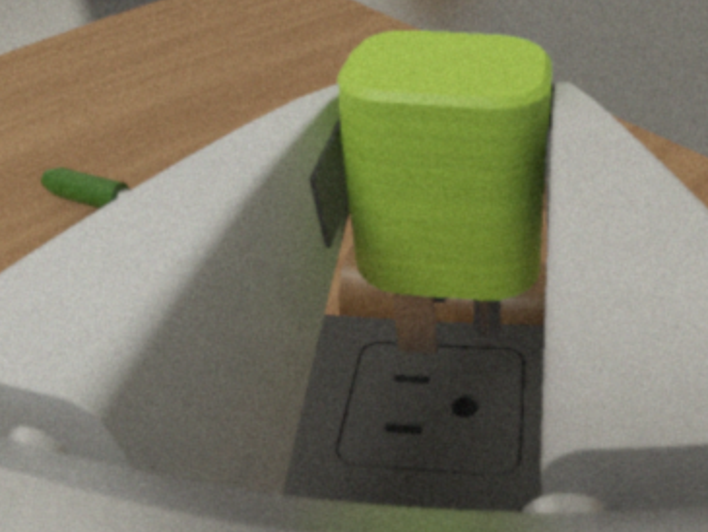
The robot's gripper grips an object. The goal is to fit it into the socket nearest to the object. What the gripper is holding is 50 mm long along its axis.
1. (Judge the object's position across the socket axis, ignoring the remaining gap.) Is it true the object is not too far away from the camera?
Yes

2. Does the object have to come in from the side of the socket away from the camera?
No

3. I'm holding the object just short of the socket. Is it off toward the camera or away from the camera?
It's off toward the camera.

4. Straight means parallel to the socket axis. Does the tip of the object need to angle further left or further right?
Further right

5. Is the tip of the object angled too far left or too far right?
Too far left

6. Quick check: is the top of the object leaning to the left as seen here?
No.

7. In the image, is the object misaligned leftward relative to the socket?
No

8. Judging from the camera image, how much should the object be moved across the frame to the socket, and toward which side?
5.1 mm toward the left

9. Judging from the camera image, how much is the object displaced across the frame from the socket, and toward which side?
5.1 mm toward the right
